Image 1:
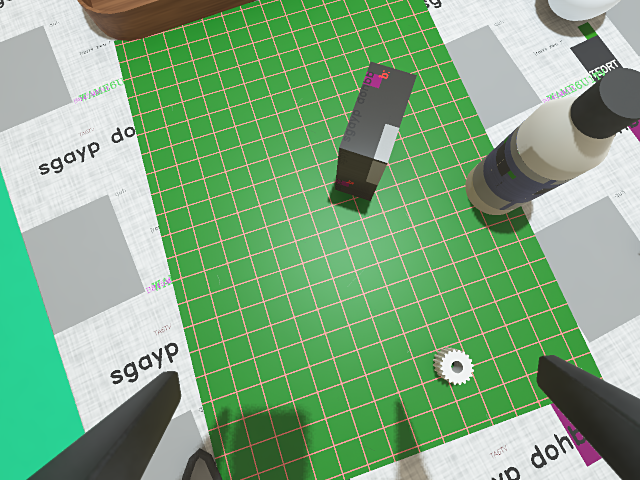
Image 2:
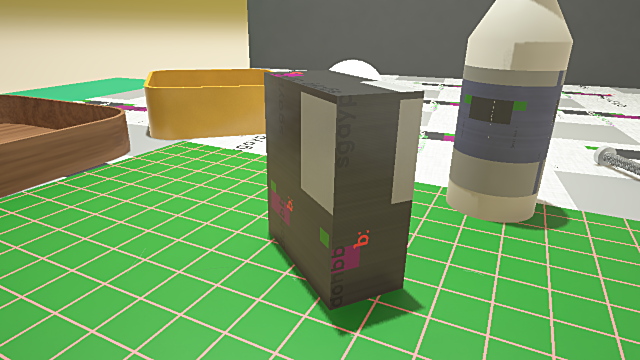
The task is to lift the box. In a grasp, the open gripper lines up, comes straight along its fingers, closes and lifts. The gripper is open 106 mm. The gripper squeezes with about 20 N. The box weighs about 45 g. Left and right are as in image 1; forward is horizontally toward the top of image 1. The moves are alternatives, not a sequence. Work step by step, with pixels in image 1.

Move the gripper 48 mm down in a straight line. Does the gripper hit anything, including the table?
Path of the gripper's tip: (358, 376) to (347, 354)
Height above the table: 177 mm to 129 mm
Nothing is in the way.
Answer: No.

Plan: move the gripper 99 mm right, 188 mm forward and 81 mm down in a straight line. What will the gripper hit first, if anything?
Path of the gripper's tip: (358, 376) to (493, 42)
Height above the table: 177 mm to 96 mm
After 153 mm, a finger hits the bottle at (600, 95).
Answer: The bottle

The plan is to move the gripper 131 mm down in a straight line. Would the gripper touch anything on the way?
Path of the gripper's tip: (358, 376) to (338, 338)
Height above the table: 177 mm to 46 mm
Nothing is in the way.
Answer: No
